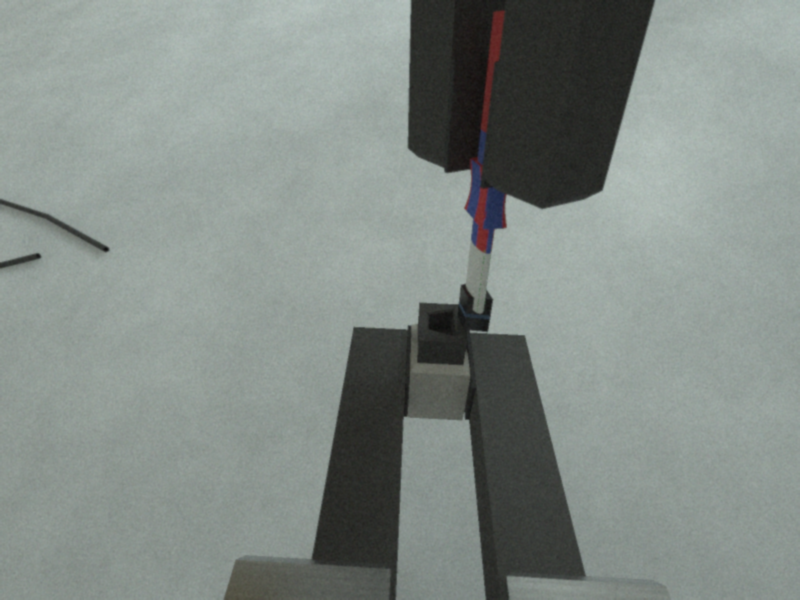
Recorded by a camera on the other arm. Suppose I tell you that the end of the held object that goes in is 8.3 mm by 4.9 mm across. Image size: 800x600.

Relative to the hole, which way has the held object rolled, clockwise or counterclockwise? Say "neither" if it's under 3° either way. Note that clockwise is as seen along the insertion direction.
Counterclockwise
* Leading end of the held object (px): [471, 322]
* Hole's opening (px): [441, 321]
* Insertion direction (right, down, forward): [-0.03, 0.82, 0.57]
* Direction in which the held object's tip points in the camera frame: [-0.01, 0.84, 0.54]
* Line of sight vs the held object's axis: 56°
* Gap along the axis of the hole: 0.8 mm
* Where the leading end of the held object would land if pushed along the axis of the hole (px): [470, 325]
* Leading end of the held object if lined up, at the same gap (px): [441, 318]
